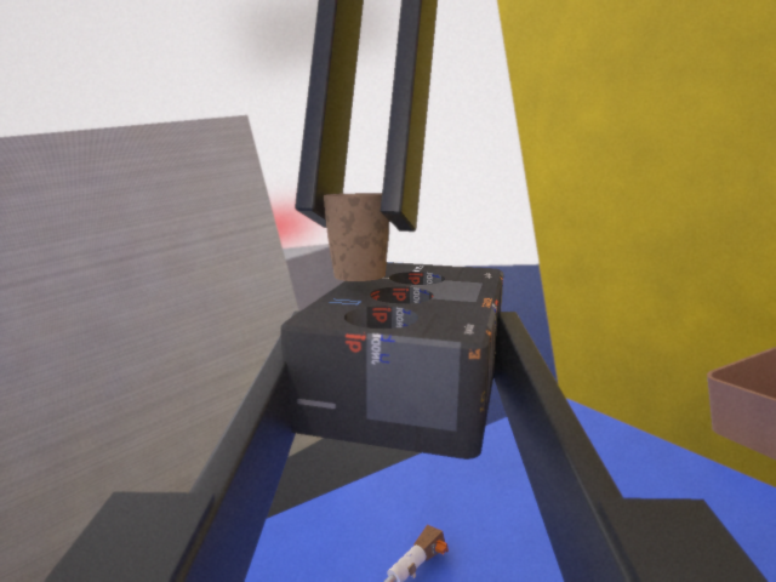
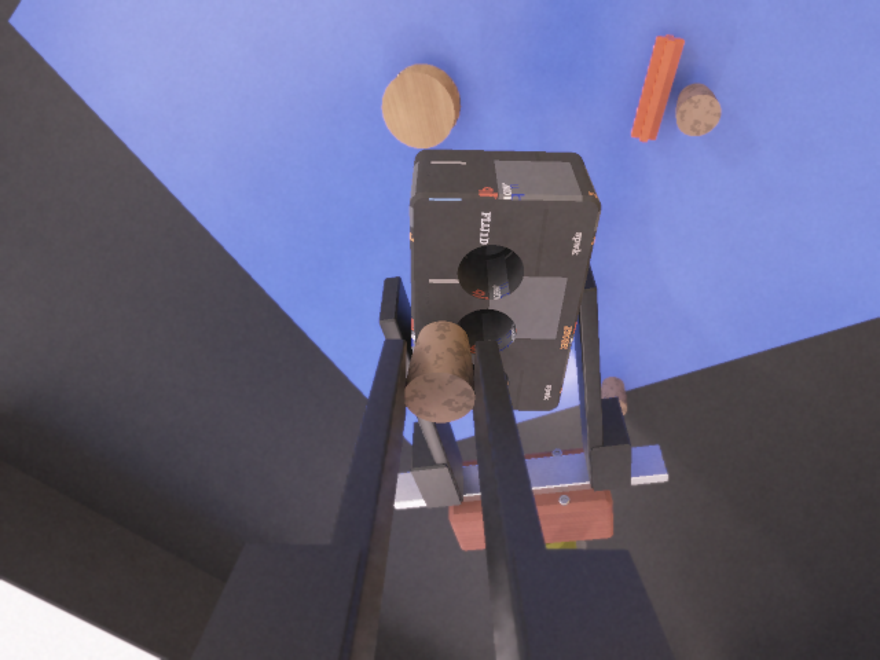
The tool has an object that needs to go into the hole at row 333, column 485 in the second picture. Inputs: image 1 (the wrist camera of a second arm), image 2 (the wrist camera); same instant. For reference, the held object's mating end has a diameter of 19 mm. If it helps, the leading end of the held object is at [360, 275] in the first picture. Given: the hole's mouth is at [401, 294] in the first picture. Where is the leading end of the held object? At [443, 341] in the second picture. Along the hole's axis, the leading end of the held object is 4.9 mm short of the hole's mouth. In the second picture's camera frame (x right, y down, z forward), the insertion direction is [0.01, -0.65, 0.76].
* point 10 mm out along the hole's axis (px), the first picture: [402, 262]
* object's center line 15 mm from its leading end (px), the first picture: [358, 227]
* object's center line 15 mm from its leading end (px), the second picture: [440, 373]
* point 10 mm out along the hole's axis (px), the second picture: [487, 354]
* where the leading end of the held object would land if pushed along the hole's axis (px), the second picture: [443, 330]
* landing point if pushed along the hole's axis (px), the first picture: [360, 290]
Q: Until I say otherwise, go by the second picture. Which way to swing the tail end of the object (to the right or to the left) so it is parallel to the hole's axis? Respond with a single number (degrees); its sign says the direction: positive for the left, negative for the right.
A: -2
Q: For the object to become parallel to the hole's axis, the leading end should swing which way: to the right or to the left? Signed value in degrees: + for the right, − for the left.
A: -2
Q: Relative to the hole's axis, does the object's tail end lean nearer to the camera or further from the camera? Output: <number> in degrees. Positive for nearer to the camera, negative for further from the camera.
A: +1
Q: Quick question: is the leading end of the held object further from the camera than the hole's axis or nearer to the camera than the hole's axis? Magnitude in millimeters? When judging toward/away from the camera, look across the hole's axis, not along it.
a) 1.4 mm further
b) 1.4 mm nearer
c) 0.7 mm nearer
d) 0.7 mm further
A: b
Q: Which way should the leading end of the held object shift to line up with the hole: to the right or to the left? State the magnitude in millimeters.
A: 13.5 mm right
